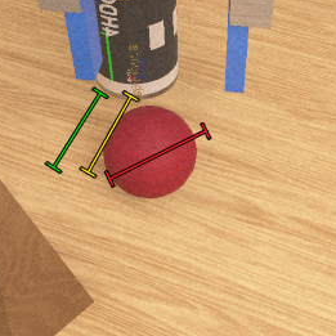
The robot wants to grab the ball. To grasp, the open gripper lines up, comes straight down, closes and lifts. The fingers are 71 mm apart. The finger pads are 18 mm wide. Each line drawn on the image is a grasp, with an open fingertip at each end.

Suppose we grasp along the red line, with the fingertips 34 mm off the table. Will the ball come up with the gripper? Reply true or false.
true
